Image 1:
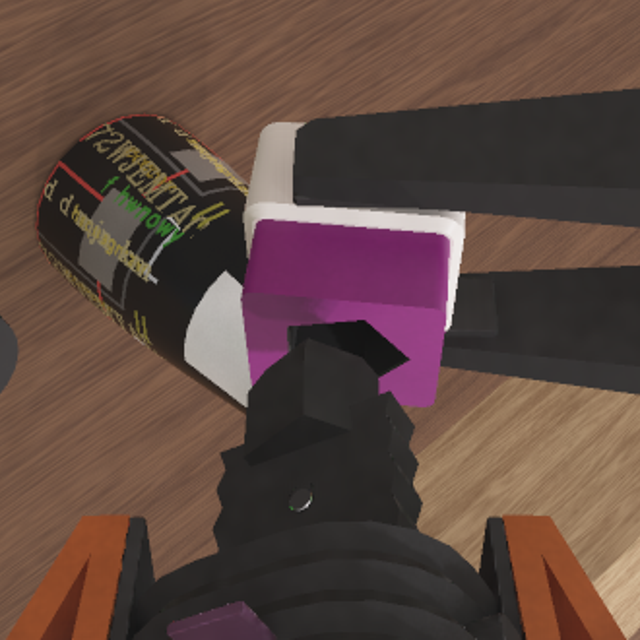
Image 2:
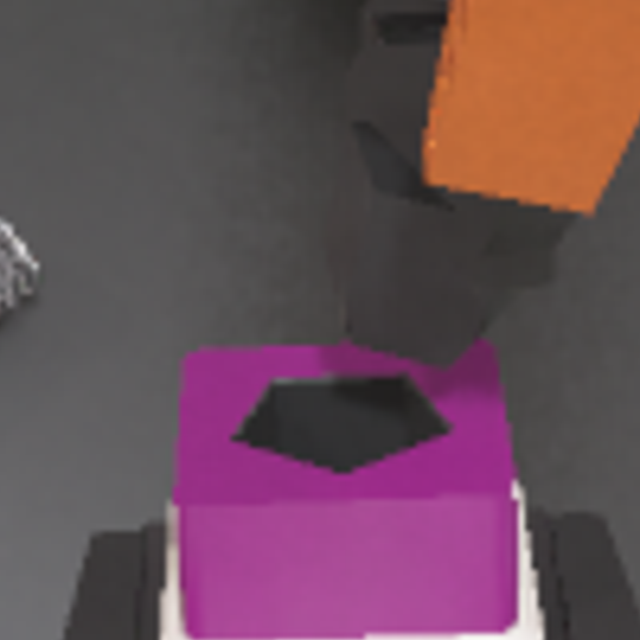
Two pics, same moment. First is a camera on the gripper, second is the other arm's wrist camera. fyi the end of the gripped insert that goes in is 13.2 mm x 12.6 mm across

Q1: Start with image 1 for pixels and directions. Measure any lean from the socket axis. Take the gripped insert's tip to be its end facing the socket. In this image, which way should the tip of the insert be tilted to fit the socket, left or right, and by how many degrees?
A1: Right, 6 degrees
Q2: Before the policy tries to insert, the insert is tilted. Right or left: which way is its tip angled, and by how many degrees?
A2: Left, 6 degrees
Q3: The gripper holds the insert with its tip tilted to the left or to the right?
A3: The tip is tilted to the left.
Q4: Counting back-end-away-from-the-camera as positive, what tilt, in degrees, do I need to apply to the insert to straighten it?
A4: 15 degrees
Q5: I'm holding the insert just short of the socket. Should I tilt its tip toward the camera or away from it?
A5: Toward the camera.
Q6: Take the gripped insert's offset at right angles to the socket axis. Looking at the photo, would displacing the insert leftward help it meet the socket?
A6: No
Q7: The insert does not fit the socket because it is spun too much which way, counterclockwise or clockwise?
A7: counterclockwise
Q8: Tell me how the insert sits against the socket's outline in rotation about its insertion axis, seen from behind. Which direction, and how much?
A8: Counterclockwise, 28 degrees
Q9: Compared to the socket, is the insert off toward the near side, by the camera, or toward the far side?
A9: Toward the near side, 4.2 mm.
